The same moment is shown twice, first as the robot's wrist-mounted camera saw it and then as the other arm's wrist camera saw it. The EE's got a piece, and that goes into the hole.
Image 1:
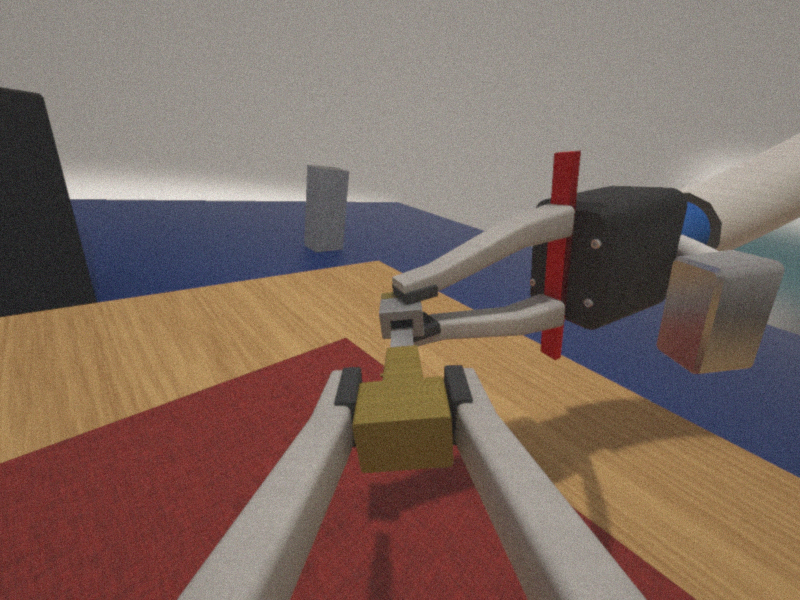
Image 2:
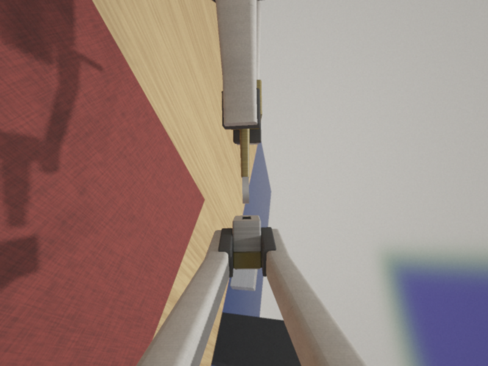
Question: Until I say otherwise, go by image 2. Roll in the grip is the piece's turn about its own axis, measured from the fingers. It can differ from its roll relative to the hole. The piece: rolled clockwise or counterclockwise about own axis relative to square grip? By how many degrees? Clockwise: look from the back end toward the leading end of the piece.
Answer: 4° counterclockwise
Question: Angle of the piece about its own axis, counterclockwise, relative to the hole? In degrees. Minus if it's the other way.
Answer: 0
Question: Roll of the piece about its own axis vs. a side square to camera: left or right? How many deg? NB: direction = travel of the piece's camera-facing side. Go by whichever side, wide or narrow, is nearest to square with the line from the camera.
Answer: Can't tell exactly from this view: somewhere between 14° left and 14° right. A closer look or another angle would help.
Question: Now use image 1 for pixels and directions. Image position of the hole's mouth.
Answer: (401, 324)
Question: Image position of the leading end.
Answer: (402, 333)
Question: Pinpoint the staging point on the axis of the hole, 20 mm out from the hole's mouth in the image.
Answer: (402, 347)
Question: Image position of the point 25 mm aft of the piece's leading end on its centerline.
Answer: (402, 367)
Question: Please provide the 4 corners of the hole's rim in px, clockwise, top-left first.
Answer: (390, 321), (412, 319), (412, 327), (391, 329)
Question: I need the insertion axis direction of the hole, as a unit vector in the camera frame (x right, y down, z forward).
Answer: [-0.01, -0.40, 0.92]
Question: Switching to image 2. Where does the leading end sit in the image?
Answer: (245, 203)
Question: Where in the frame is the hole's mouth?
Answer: (246, 217)
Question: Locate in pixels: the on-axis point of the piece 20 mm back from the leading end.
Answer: (245, 166)
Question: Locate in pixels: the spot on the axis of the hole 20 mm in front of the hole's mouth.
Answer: (245, 180)
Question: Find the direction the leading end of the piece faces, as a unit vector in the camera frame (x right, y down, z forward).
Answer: [0.02, 1.00, -0.02]
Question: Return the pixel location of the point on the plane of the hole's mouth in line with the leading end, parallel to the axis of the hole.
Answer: (246, 217)
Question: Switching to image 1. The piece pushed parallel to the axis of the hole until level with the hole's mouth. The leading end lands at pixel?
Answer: (401, 325)
